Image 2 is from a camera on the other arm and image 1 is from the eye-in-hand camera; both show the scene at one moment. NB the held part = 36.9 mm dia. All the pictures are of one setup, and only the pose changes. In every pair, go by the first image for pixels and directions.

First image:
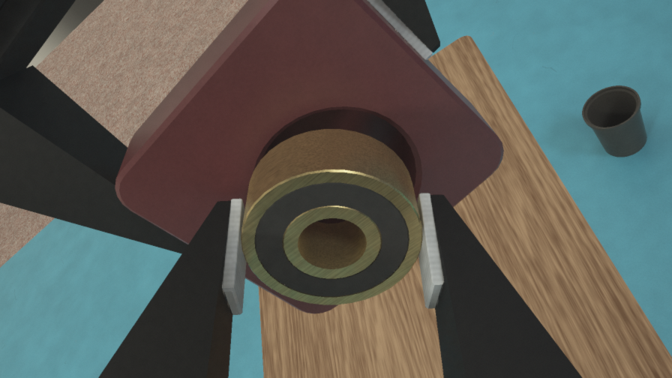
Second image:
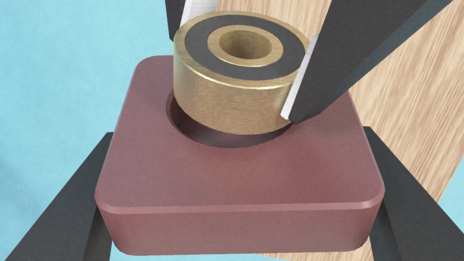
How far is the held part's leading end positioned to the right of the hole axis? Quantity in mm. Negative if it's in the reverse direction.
-2

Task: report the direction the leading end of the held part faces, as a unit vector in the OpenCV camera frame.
[-0.03, -0.60, 0.80]

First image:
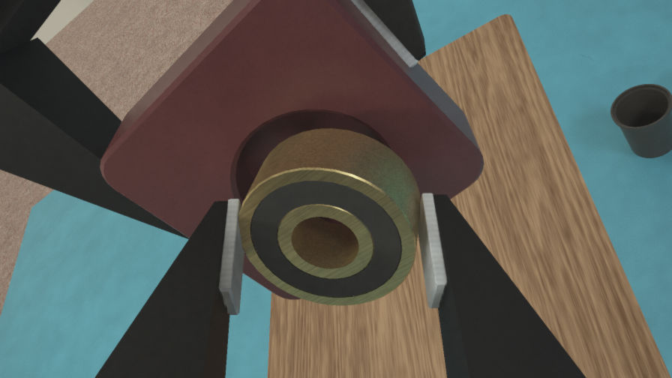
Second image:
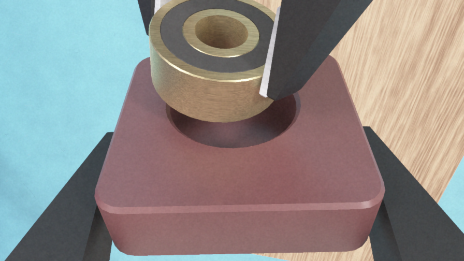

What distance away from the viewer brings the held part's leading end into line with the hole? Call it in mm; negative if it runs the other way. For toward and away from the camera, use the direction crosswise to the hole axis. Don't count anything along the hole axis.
+1

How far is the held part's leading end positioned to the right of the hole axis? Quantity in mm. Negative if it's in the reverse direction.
+5

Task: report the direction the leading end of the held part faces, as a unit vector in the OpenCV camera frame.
[0.17, -0.58, 0.79]

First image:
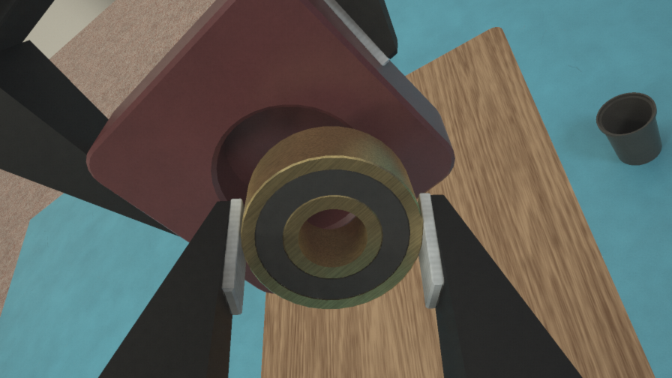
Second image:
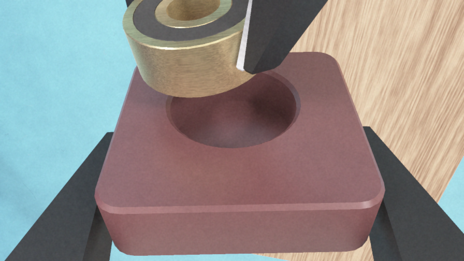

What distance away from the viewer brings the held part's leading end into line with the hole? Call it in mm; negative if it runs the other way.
+3

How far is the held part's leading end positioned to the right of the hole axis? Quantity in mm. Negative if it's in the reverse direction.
+9

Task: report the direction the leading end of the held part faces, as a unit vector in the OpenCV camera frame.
[-0.06, -0.47, 0.88]

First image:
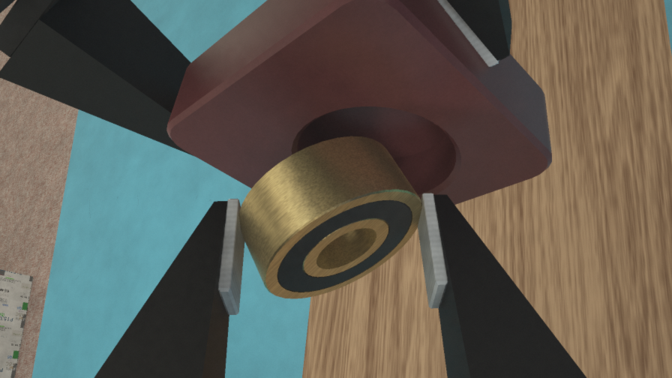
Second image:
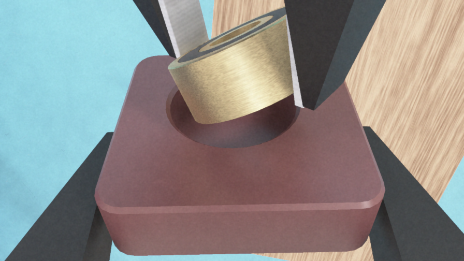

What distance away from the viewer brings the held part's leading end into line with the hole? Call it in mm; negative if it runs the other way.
+2

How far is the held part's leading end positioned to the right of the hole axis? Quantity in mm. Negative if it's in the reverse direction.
-12

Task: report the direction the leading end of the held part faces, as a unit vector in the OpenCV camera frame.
[-0.44, -0.74, 0.50]

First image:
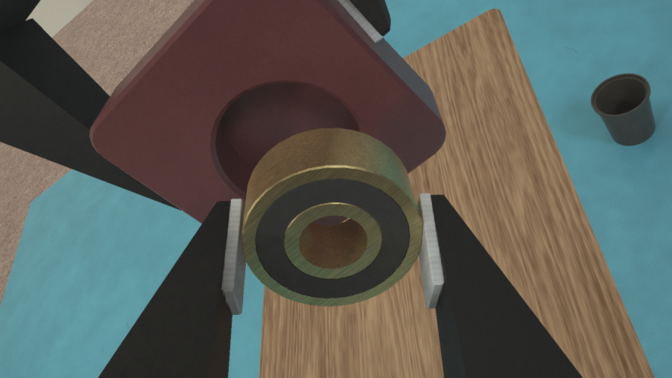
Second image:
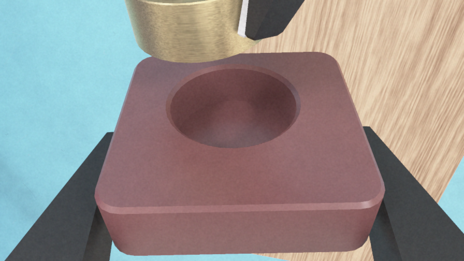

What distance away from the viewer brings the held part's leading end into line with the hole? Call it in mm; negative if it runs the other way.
+1

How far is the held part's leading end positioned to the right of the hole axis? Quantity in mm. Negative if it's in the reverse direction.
+10

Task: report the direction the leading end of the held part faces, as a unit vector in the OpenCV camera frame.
[-0.07, -0.56, 0.82]
